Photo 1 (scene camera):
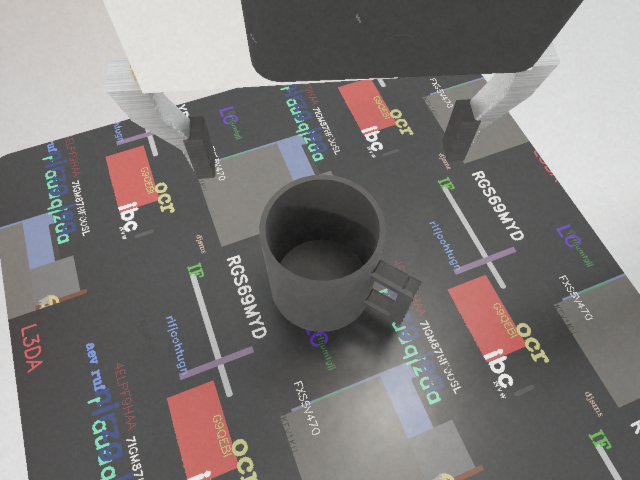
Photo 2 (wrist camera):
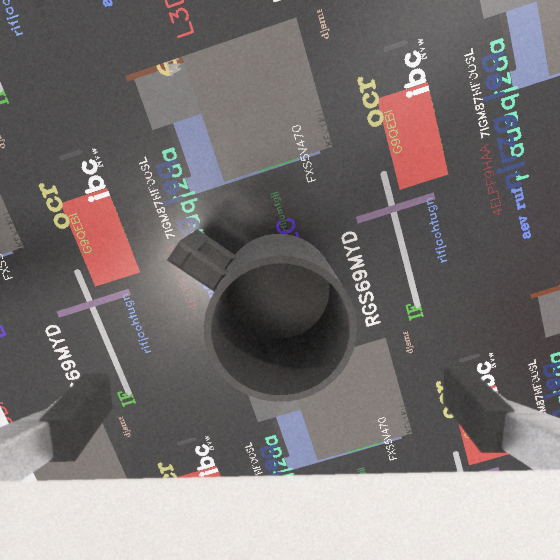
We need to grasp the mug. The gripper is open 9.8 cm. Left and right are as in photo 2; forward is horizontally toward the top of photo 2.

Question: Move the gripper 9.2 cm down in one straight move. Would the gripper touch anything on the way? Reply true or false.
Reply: false

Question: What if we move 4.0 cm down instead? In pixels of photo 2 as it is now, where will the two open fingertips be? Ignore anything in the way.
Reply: (148, 343) and (404, 338)

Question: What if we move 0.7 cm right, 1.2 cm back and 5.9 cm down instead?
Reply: (178, 353) and (405, 349)

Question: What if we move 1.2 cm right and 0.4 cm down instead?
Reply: (156, 385) and (478, 379)
